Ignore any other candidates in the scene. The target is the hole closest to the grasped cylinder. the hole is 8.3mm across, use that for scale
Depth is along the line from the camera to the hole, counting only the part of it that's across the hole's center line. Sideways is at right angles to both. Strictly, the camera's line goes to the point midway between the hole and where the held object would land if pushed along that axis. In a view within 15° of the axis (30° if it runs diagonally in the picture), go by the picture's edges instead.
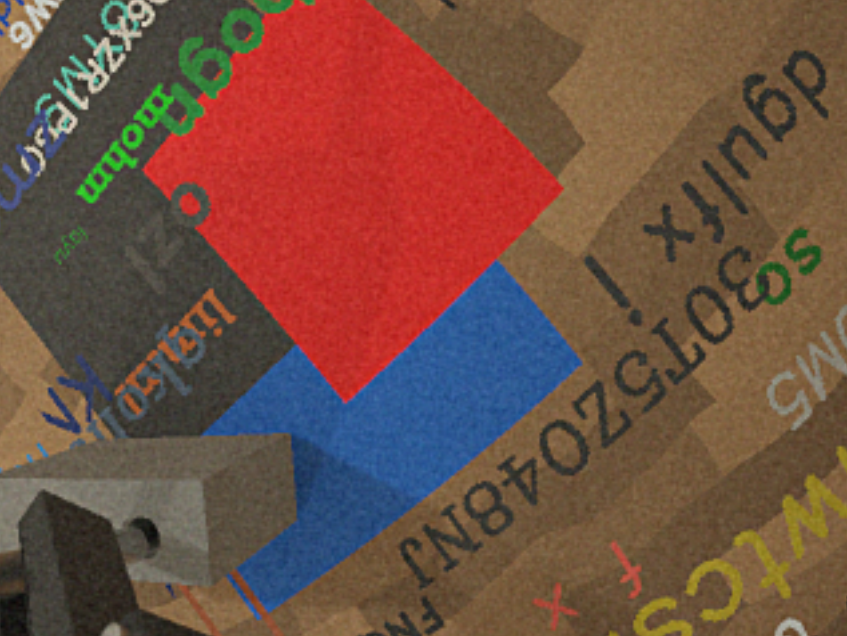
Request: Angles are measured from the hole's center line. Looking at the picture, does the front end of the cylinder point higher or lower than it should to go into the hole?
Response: lower
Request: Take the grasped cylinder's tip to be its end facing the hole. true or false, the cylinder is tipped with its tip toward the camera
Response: false
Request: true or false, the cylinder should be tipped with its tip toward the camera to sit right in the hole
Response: true
